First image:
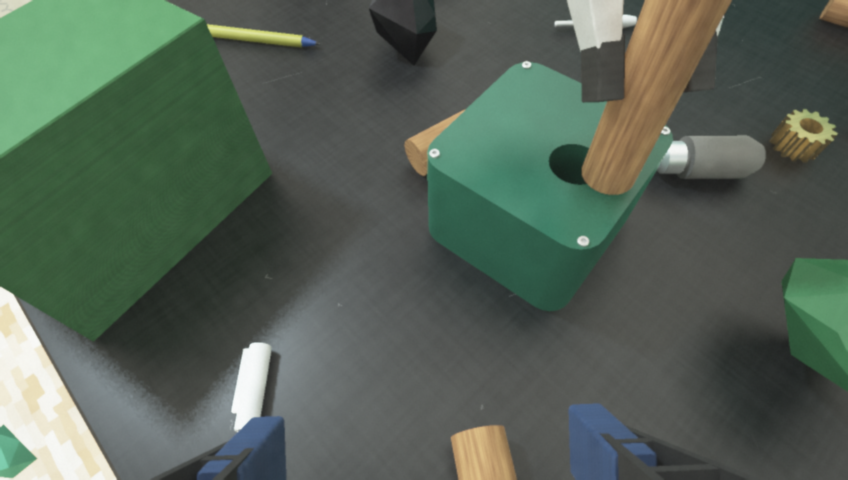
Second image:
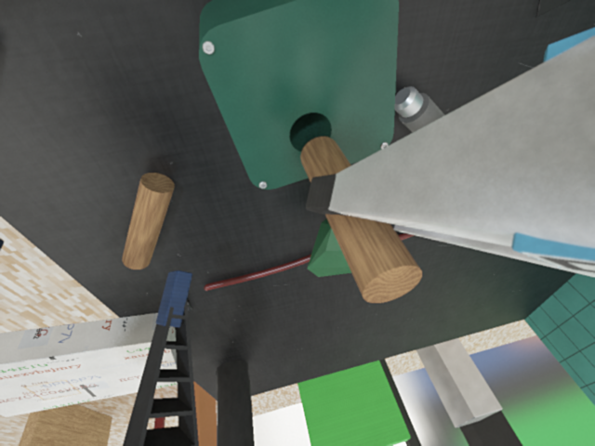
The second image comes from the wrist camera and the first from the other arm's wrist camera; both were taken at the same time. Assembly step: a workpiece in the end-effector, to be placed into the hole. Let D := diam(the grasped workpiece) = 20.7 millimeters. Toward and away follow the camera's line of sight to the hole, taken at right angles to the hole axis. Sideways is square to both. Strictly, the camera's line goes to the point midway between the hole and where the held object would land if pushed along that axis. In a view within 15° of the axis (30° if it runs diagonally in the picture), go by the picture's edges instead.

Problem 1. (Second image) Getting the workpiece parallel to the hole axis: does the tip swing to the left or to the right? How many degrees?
1° right
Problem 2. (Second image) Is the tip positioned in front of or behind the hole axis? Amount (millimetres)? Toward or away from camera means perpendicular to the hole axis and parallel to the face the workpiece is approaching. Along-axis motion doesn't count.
13 mm behind
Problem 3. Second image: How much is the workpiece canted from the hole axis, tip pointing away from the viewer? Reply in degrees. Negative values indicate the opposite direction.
1
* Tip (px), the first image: [608, 174]
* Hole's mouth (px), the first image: [575, 163]
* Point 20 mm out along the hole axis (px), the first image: [589, 127]
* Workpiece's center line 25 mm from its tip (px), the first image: [629, 127]
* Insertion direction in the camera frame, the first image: [0.01, 0.52, 0.85]
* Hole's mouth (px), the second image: [310, 133]
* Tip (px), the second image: [319, 154]
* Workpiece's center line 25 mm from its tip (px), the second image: [335, 182]
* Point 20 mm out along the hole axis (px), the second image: [322, 155]
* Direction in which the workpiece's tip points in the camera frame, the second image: [-0.24, -0.68, 0.69]
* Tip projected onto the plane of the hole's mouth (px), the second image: [319, 153]
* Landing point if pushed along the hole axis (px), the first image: [607, 175]
